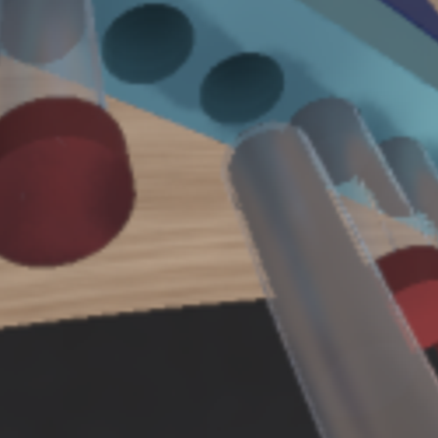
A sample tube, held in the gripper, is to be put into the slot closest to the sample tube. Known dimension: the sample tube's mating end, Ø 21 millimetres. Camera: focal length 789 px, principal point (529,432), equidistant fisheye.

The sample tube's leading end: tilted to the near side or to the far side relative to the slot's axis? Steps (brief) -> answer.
Leading end at (265,160)
50 mm back along its center line: (332,309)
If it were straight, that would be at (335,328)
The difference has a component of 17.4 px to the near side
At about 3.15 px/mm, that's 17.4 / 3.15 = 5.5 mm
Its rear end leans asin(5.5 / 50) = 6° that way, so its leading end points to the far side
Final answer: far side
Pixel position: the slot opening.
(242,89)
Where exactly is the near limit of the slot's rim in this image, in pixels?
(229,56)
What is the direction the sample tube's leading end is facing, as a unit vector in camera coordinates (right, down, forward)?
[-0.46, -0.76, 0.46]
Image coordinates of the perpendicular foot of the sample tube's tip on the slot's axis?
(268,157)
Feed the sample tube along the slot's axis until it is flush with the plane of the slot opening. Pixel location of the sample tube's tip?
(239,92)
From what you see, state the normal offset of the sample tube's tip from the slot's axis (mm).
1.0 mm
